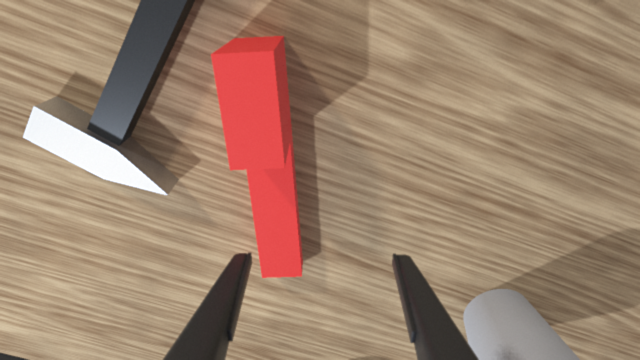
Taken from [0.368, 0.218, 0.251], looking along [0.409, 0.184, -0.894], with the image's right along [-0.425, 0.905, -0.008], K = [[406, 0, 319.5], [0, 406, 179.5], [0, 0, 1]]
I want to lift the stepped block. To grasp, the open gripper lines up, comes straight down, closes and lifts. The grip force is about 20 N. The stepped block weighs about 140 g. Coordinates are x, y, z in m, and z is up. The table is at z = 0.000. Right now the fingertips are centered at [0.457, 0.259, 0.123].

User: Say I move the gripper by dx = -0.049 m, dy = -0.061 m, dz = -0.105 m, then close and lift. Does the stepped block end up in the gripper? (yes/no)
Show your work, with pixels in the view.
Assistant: Open fingertips: [209, 34] and [309, 35]
Their height above the table: 0.017 m
Way in: clear.
The fingers overlap it by 0.031 m from their tips.
They meet a corner or a slope.
That's too steep for friction to hold.
Answer: no

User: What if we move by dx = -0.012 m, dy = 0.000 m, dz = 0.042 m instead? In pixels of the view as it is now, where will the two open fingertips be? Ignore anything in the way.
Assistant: [243, 318] and [434, 319]
